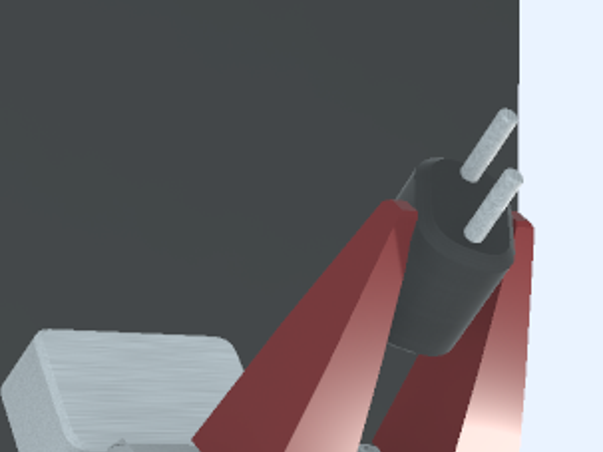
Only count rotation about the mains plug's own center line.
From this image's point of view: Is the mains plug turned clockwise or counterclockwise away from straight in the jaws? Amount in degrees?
23° clockwise
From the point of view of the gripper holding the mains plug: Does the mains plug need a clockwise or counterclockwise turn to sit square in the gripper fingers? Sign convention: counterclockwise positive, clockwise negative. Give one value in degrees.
-23
